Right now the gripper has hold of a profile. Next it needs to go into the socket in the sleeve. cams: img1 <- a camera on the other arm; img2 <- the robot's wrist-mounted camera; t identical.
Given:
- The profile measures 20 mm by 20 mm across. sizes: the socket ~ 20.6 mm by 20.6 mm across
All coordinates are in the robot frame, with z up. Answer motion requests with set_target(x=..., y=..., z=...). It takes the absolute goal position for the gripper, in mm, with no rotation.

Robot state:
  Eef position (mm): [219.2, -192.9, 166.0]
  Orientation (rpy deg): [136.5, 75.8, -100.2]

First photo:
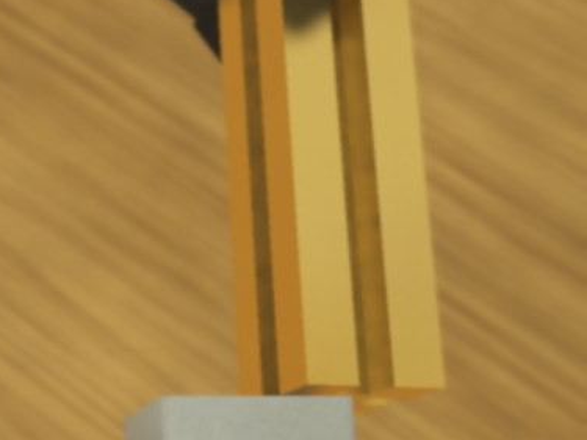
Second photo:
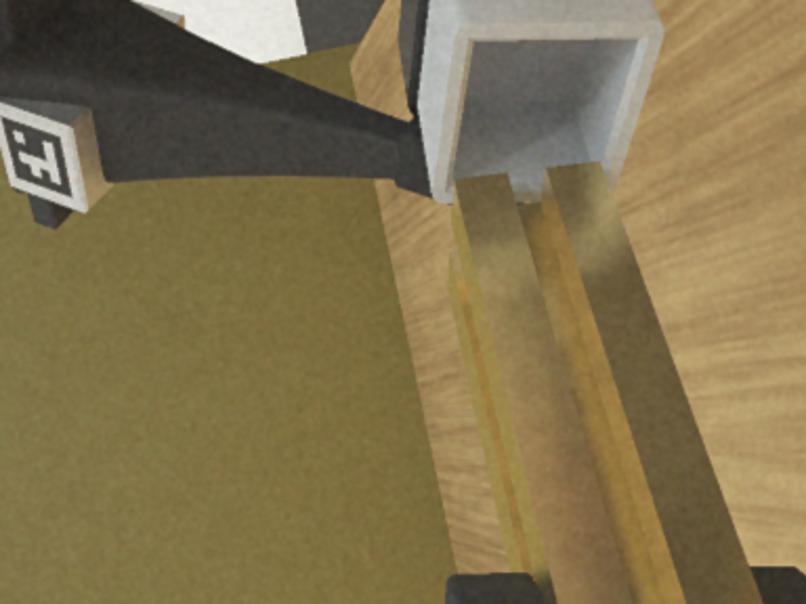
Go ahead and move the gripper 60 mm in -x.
set_target(x=159.2, y=-192.9, z=166.0)
